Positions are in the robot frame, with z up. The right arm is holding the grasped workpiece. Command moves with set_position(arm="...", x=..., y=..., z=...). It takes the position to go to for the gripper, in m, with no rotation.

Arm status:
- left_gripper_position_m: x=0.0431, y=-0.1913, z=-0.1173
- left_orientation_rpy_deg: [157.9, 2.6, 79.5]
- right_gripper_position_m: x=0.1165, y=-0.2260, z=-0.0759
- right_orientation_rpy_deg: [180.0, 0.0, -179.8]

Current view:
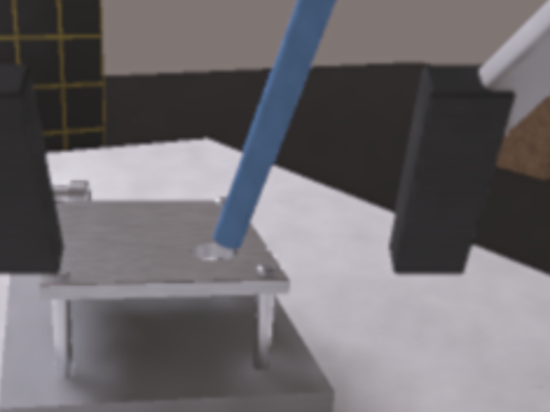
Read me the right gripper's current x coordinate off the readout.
0.1165 m
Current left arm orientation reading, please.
[157.9, 2.6, 79.5]
